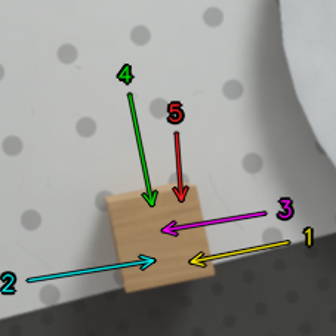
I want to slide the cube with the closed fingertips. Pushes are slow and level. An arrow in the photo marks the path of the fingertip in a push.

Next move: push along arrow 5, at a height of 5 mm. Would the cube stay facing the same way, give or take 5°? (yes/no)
no
